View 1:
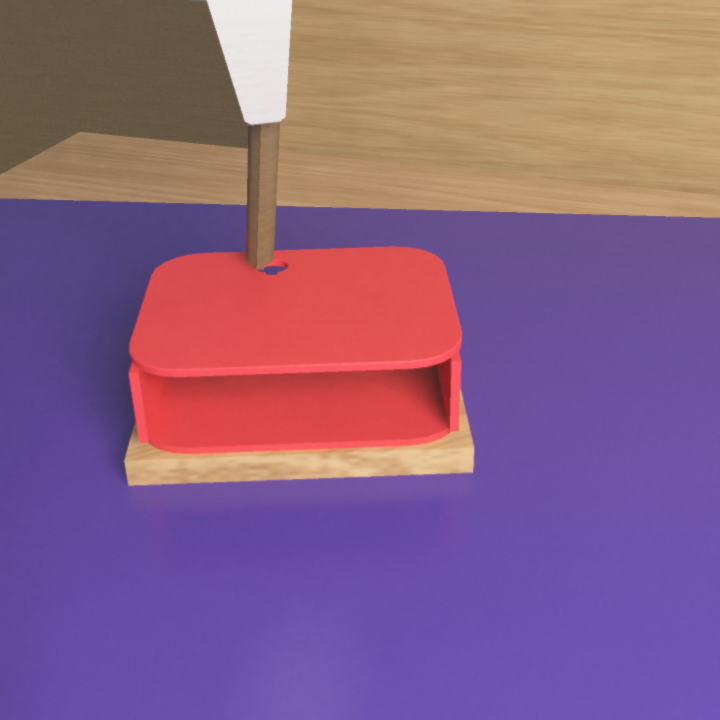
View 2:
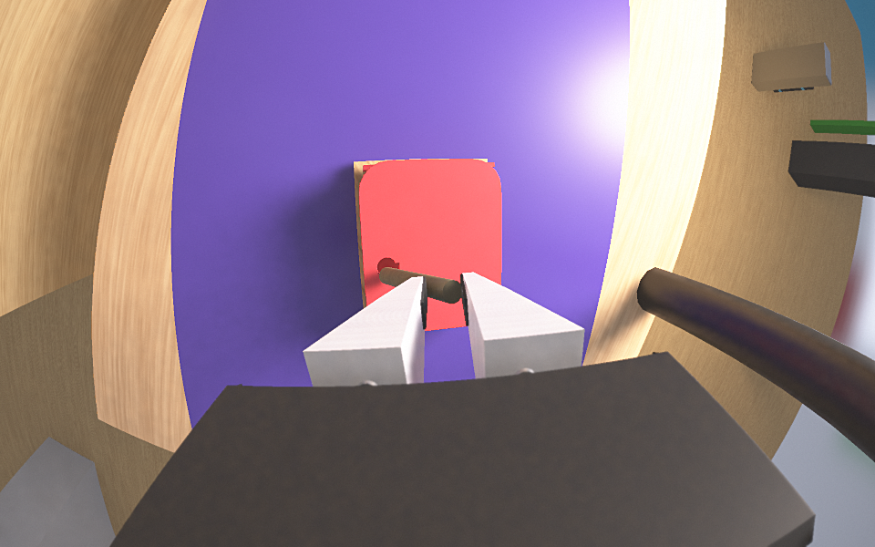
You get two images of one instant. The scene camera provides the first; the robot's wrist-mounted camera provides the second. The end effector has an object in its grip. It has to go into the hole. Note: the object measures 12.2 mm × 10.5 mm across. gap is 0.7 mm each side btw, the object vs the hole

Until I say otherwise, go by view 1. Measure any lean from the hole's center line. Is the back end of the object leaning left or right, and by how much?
Right, 5°

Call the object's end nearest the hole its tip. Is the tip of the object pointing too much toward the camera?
No

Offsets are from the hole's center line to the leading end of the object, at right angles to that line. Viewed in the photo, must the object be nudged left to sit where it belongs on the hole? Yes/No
No
